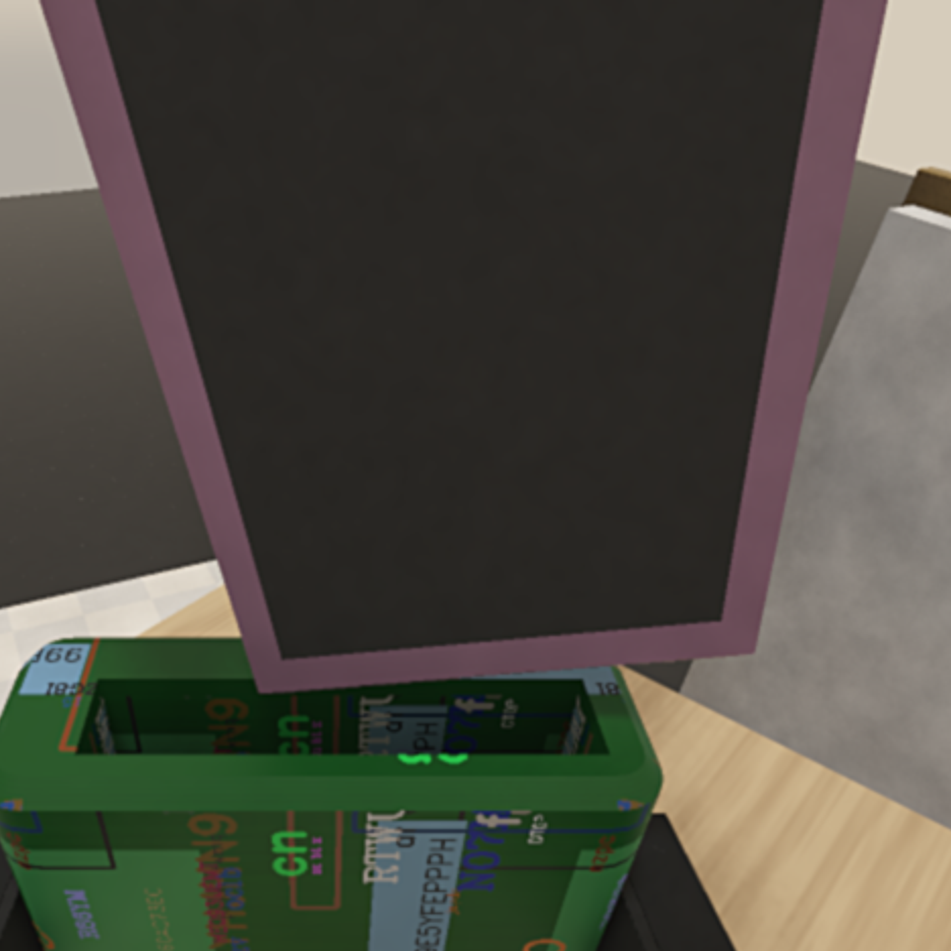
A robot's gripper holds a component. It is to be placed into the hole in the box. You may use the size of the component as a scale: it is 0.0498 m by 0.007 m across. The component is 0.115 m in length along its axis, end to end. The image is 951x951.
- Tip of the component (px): (491, 658)
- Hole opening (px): (341, 714)
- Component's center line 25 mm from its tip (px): (476, 432)
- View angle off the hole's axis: 48.1°
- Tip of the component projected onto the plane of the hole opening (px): (484, 695)
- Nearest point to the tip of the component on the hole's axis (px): (342, 677)

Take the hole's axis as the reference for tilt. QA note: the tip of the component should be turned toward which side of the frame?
Left

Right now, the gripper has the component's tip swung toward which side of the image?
Right

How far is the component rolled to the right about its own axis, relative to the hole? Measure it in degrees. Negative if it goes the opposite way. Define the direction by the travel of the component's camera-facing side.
-5.9

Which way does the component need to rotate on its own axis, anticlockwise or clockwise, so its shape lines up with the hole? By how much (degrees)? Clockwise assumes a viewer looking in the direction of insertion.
Anticlockwise, 5.9°

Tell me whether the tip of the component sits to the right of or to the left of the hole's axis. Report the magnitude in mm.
Right, 15.2 mm

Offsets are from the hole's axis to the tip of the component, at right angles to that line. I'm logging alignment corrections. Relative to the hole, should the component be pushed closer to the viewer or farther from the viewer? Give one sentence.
It should be pushed closer to the viewer.

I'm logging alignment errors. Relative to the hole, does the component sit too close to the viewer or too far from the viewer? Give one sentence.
It sits too far from the viewer.
